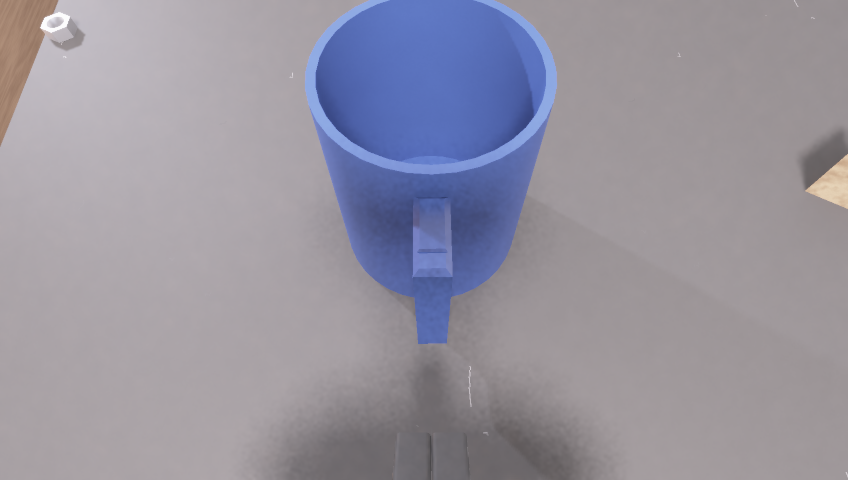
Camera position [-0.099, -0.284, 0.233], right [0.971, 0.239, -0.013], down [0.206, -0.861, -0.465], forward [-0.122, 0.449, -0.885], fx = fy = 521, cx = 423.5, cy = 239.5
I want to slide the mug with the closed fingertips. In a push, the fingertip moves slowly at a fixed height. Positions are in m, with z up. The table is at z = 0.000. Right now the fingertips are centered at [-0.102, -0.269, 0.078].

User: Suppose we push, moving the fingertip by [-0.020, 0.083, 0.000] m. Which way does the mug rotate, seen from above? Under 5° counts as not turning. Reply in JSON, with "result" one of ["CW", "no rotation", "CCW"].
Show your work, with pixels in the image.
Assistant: The push goes from [431, 450] to [431, 191].
In the image, it goes mostly up.
The center of mass is at [430, 183]. Projected to the push's height, it's at [430, 132].
The push's line passes through the center of mass.
Pushing up, through the center of mass, slides it with almost no turn.
Answer: {"result": "no rotation"}

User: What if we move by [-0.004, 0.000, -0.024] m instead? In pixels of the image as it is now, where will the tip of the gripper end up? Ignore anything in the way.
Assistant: [417, 455]

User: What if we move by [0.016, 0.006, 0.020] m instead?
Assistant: [502, 432]
